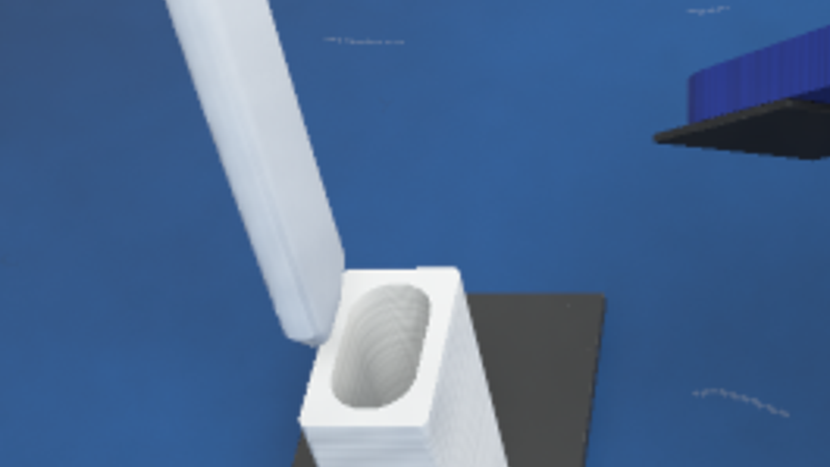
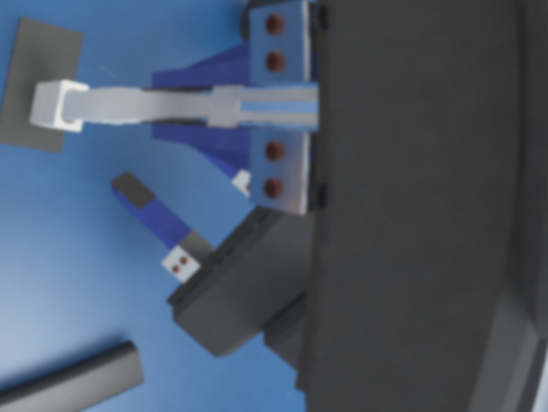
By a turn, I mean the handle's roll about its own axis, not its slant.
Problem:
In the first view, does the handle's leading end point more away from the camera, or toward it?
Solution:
away

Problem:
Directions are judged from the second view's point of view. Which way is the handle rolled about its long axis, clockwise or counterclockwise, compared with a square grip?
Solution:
clockwise

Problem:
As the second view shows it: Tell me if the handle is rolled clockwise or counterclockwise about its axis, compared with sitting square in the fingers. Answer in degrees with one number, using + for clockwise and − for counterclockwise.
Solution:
11

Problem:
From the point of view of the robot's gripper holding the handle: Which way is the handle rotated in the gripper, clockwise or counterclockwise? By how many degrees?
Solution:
11° clockwise
